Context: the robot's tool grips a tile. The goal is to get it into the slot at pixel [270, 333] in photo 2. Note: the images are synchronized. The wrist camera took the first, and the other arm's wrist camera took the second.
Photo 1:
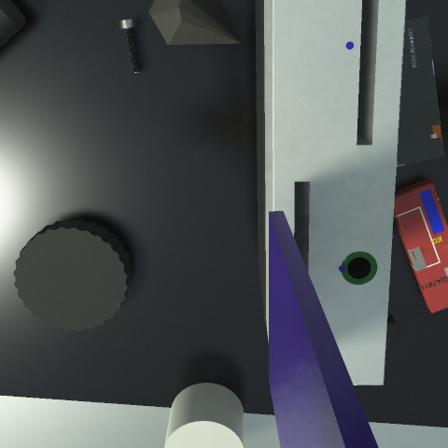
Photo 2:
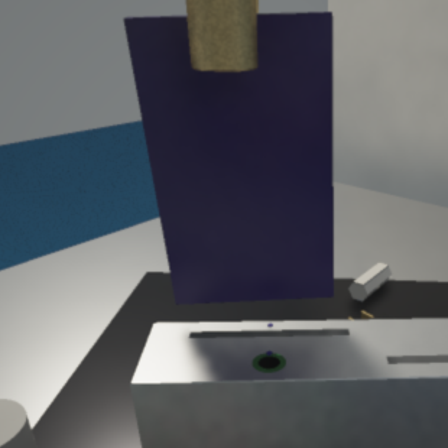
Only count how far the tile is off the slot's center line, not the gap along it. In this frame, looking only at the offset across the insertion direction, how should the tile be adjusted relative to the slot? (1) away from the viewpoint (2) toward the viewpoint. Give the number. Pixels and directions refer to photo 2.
2

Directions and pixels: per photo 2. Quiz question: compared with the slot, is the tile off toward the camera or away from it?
Away from it

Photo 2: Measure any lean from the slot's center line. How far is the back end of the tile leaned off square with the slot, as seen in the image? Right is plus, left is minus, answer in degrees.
-2°

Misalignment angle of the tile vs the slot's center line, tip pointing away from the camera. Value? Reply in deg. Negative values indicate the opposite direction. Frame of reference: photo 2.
+3

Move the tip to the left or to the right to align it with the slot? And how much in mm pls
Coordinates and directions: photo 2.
right, 4 mm

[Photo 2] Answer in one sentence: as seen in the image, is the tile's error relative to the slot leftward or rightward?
Its error is leftward.

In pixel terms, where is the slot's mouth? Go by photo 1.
[301, 269]

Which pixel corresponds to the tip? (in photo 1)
[275, 300]

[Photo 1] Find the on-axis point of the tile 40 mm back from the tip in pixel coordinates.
[301, 405]

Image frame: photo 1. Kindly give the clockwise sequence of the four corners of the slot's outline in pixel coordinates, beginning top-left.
[294, 181], [309, 181], [307, 349], [293, 349]

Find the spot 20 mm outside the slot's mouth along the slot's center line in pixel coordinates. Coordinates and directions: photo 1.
[311, 304]

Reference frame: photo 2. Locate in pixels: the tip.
[255, 298]

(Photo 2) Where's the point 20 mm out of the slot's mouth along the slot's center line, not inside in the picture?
[268, 279]

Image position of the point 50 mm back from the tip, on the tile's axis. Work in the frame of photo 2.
[241, 151]

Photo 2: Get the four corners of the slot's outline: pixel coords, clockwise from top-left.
[190, 331], [348, 328], [350, 335], [188, 338]

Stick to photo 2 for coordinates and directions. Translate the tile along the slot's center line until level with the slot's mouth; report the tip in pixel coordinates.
[256, 321]

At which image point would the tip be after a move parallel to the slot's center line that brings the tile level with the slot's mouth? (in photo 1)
[273, 284]

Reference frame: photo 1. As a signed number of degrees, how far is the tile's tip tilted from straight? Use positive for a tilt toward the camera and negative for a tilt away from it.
+3°

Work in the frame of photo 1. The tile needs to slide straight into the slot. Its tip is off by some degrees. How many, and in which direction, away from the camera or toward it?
3 degrees, toward the camera.

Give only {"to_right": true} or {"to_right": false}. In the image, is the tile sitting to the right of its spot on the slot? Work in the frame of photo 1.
{"to_right": false}

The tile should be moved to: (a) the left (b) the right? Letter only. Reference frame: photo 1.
b
